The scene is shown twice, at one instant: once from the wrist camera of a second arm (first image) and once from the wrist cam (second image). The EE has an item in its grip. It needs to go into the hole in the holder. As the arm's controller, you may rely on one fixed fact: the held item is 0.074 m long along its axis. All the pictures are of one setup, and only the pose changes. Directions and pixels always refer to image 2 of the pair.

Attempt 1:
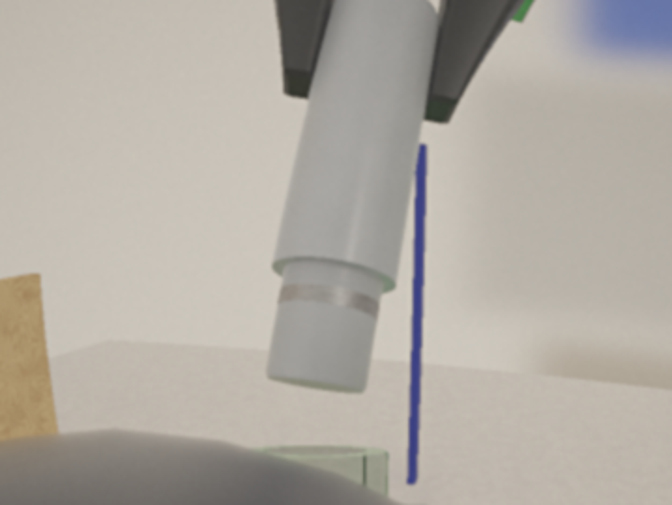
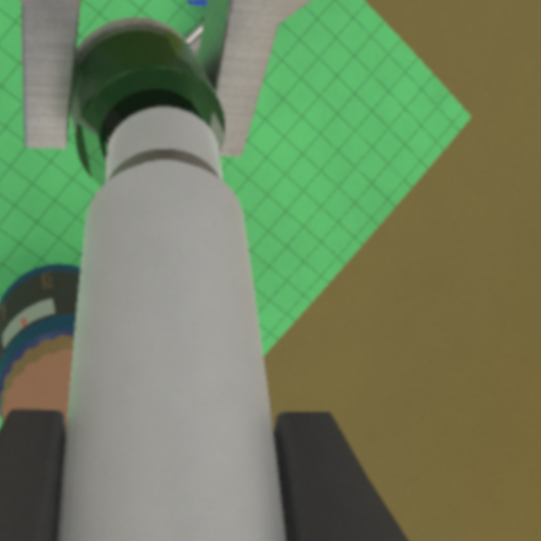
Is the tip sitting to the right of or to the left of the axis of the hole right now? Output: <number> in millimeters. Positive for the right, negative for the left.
+0.8
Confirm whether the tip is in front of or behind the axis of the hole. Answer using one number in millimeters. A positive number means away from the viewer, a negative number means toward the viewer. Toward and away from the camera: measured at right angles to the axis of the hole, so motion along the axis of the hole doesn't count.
-2.6
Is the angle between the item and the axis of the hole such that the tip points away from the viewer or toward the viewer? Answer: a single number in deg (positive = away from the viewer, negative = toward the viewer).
-1
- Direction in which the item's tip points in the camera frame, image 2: [0.00, -0.65, 0.76]
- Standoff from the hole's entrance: 10.7 mm

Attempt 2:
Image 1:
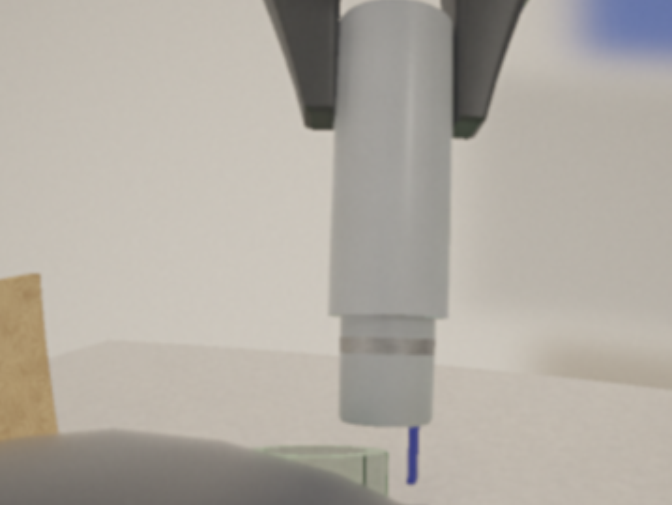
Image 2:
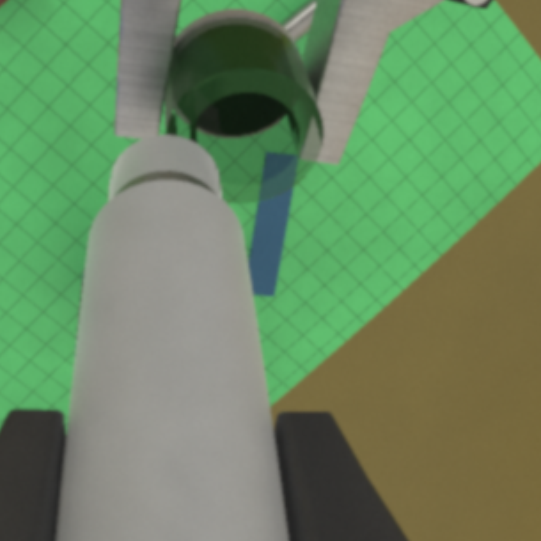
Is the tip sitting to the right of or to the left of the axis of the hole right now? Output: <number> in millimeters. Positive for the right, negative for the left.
-12.9
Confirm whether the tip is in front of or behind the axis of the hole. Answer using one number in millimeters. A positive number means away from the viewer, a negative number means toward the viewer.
+3.0
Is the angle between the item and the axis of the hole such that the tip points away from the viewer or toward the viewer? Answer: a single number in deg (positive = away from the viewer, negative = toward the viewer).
+5
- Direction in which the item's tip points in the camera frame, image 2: [0.00, -0.58, 0.81]
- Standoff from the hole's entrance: 4.7 mm
